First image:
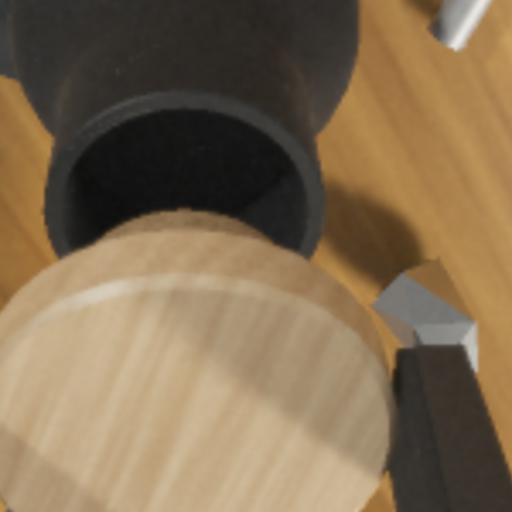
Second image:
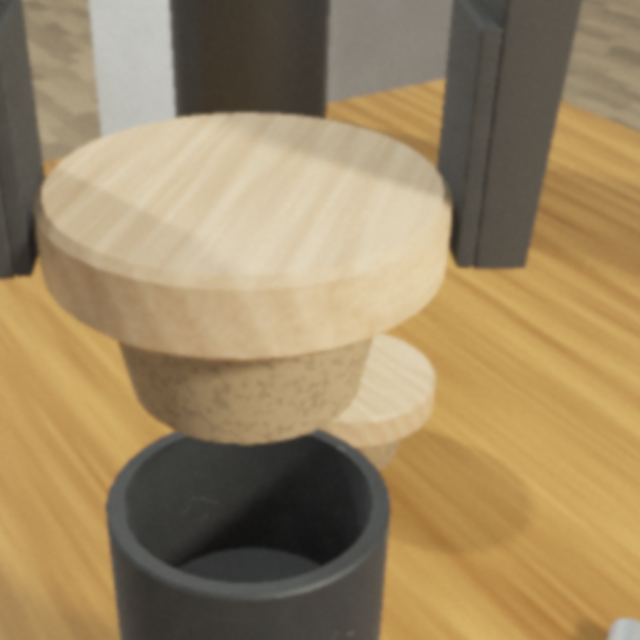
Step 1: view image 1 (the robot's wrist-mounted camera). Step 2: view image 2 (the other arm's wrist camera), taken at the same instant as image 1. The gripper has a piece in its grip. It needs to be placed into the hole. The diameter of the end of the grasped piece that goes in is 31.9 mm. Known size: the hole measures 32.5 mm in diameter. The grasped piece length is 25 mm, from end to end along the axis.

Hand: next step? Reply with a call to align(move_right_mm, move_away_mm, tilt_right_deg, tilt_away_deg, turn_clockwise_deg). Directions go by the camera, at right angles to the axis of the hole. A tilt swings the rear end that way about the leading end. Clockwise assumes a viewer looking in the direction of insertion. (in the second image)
align(0.0, 0.2, 0, 0, 0)
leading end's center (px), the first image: (184, 304)
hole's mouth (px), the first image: (184, 215)
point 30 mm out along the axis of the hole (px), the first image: (184, 362)
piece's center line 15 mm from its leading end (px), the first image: (184, 386)
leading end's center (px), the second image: (246, 376)
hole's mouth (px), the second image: (248, 496)
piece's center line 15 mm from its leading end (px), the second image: (244, 264)
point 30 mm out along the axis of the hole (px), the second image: (245, 294)
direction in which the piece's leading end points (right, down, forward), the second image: [0.00, 0.82, 0.58]
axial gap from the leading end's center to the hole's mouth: 19 mm
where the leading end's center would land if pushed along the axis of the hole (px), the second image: (248, 497)
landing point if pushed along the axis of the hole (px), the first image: (184, 216)

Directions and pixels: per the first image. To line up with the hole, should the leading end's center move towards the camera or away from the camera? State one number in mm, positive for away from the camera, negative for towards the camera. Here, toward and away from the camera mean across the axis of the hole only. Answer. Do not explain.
0

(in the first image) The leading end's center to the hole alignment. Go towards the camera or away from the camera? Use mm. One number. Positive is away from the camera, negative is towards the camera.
0
